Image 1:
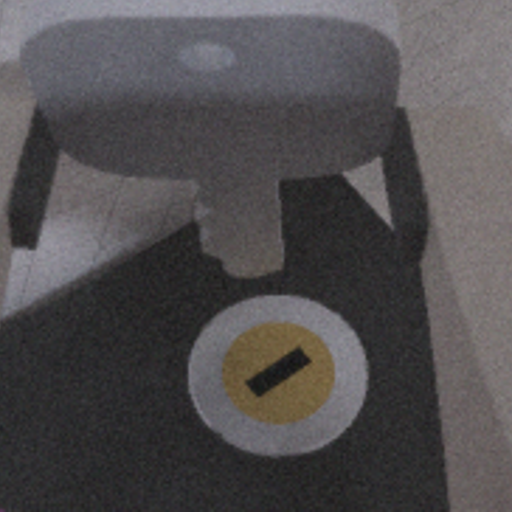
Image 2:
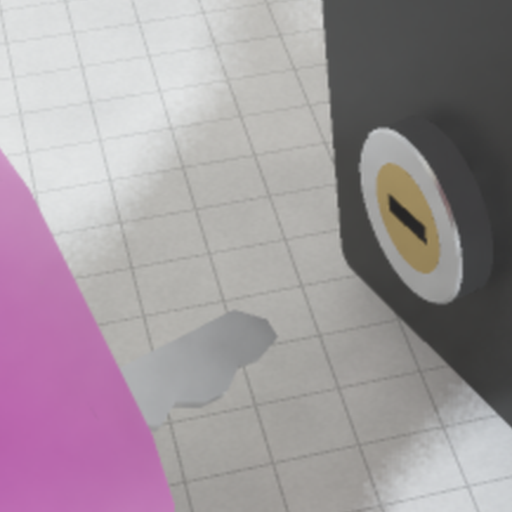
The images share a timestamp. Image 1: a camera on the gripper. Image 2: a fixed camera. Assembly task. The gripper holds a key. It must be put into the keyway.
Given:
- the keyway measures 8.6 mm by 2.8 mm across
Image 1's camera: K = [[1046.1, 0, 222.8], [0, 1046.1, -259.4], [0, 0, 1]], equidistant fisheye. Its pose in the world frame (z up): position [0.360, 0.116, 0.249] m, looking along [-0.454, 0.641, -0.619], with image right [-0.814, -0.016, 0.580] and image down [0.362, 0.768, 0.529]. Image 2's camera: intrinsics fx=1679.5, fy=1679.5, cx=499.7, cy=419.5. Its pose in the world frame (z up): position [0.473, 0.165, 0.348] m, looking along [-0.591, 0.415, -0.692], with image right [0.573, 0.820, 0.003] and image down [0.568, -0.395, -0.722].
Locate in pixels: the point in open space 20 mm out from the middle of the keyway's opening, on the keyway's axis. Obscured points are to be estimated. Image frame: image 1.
(289, 325)
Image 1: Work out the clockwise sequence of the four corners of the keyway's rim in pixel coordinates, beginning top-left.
(244, 382), (298, 345), (312, 361), (257, 398)
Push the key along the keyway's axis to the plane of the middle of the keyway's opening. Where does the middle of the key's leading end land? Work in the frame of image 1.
(240, 320)
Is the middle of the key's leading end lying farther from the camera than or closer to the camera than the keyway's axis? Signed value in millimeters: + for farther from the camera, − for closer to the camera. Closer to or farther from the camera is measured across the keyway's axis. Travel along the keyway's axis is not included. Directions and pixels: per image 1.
7
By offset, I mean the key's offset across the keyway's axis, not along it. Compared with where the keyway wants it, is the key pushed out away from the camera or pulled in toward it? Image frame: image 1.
Pushed out
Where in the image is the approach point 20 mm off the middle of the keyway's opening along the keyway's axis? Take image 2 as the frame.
(264, 277)
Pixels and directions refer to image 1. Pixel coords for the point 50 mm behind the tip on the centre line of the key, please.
(210, 54)
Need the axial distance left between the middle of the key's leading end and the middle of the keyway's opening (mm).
20 mm
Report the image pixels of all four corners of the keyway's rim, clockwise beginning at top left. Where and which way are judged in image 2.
(388, 192), (426, 227), (427, 245), (389, 210)
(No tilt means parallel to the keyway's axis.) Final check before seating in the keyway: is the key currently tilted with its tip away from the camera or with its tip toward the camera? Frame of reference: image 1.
It is tilted with its tip 4° away from the camera.
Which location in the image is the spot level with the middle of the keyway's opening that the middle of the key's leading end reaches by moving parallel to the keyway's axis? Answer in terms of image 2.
(408, 272)
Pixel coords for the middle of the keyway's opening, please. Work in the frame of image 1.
(278, 372)
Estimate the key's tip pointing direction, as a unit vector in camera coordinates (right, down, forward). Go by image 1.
[0.07, 0.73, 0.68]
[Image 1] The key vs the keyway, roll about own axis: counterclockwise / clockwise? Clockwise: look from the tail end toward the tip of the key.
Clockwise
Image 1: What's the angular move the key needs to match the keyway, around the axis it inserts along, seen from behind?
37 degrees counterclockwise
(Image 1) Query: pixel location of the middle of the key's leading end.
(246, 266)
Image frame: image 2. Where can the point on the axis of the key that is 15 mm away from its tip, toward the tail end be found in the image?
(164, 386)
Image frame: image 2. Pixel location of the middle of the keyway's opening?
(407, 218)
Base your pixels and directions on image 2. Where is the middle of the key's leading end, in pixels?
(269, 331)
